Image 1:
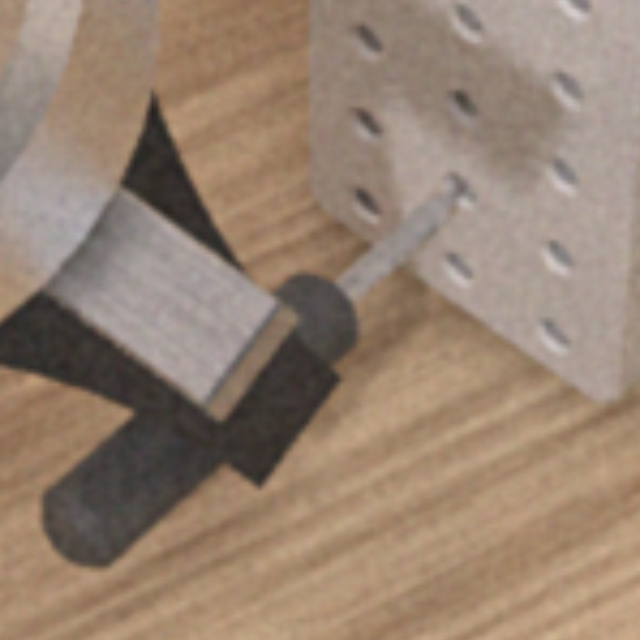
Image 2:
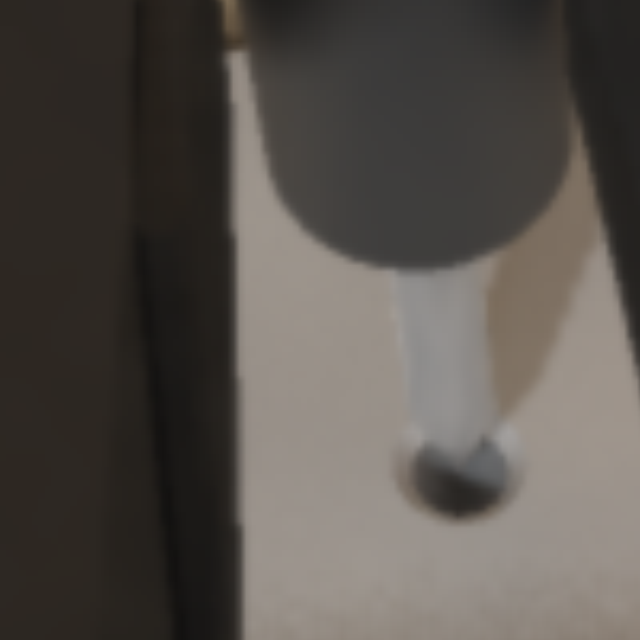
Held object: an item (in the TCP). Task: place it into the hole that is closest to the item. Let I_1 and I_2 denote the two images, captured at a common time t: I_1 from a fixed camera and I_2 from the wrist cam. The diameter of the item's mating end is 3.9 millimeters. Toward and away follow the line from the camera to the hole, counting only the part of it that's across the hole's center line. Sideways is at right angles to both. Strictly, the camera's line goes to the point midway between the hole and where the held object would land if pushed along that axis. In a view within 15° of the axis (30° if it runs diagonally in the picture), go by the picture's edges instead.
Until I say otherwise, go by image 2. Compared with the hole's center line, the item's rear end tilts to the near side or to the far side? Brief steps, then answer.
Tip at (459, 466)
30 mm back along its center line: (414, 106)
If it were straight, that would be at (439, 66)
The difference has a component of 37.8 px to the near side
At about 20.74 px/mm, that's 37.8 / 20.74 = 1.8 mm
Its rear end leans asin(1.8 / 30) = 3° that way, so its tip points to the far side
So: near side
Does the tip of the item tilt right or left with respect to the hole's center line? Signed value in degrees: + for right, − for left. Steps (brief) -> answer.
Tip at (459, 466)
30 mm back along its center line: (414, 106)
If it were straight, that would be at (439, 66)
The difference has a component of 26.3 px left
At about 25.31 px/mm, that's 26.3 / 25.31 = 1.0 mm
Its rear end leans asin(1.0 / 30) = 2° that way, so its tip points right
So: 2
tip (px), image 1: (459, 190)
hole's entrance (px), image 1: (460, 190)
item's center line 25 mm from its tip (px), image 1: (338, 298)
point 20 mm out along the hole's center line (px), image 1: (358, 279)
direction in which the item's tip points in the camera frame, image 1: [0.63, -0.56, 0.54]
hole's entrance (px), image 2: (459, 463)
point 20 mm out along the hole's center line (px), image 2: (446, 209)
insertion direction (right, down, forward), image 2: [0.07, 0.74, 0.67]
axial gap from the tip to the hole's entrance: 0.2 mm
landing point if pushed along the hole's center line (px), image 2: (459, 468)
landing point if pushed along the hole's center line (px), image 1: (460, 189)
